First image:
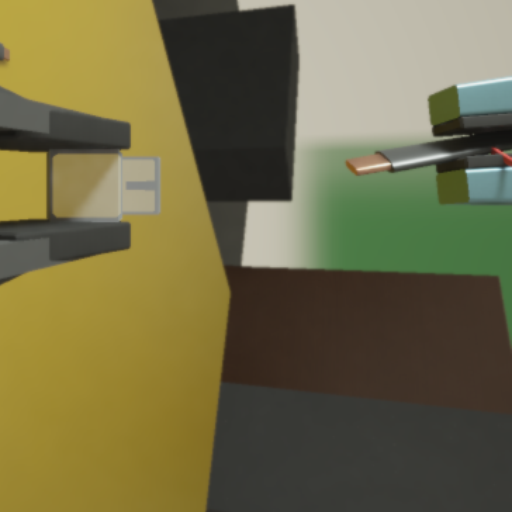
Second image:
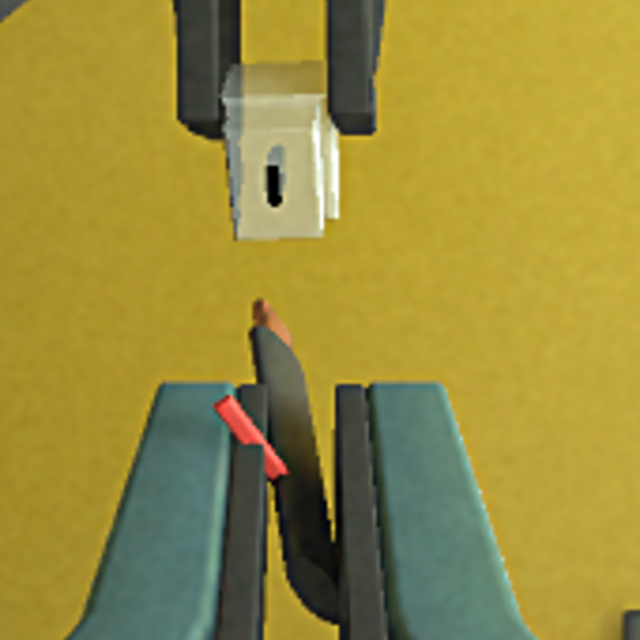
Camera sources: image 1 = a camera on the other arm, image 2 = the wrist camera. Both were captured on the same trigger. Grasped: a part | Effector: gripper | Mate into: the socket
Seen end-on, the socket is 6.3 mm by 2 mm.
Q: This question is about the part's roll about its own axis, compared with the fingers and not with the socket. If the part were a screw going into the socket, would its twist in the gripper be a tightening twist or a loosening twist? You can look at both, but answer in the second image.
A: It would be a loosening twist of 31 degrees.
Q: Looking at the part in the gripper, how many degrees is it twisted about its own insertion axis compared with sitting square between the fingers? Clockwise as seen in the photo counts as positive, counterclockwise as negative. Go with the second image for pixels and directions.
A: -31°
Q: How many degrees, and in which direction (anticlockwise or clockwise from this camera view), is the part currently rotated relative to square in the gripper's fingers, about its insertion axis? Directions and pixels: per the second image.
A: 31°, anticlockwise
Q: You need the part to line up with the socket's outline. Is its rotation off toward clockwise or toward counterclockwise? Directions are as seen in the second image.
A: It's off toward counterclockwise.
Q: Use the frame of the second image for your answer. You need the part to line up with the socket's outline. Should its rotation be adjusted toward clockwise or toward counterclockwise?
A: It should be adjusted toward clockwise.
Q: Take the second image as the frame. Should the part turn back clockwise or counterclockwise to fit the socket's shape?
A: clockwise
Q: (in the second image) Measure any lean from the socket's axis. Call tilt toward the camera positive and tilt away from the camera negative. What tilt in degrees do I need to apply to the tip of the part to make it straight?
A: +2°
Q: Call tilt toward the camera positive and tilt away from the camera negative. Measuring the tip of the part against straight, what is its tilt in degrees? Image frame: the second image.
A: -2°
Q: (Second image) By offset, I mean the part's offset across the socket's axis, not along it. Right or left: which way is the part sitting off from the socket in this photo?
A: right
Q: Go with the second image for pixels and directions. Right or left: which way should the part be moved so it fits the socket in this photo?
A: left
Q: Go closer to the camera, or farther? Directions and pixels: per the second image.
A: Farther.
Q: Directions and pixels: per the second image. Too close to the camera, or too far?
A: Too close.
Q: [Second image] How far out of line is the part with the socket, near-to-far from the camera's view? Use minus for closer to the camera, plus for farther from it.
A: -5.0 mm
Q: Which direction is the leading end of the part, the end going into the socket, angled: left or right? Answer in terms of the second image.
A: left
